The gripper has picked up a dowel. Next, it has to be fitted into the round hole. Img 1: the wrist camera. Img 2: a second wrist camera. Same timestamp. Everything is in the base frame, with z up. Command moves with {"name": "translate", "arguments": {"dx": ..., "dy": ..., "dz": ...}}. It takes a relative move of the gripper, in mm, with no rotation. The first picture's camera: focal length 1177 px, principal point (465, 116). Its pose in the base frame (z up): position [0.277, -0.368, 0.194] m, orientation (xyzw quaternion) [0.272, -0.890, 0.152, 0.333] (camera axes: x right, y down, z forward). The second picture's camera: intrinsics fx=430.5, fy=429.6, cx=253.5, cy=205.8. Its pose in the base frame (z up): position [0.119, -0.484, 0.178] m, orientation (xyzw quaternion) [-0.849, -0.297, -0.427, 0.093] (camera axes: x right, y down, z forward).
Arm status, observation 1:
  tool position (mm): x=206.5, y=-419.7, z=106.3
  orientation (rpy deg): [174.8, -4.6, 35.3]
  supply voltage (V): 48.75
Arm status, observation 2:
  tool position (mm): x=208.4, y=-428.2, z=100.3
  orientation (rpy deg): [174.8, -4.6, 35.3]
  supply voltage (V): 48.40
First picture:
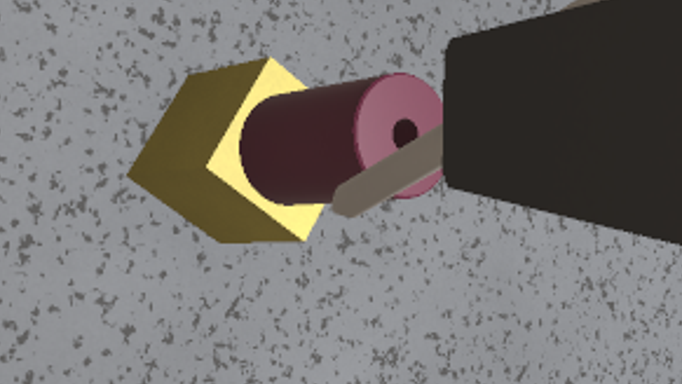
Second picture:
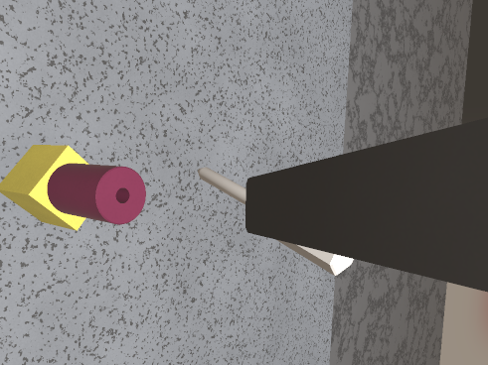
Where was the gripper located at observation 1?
x=206.5, y=-419.7, z=106.3
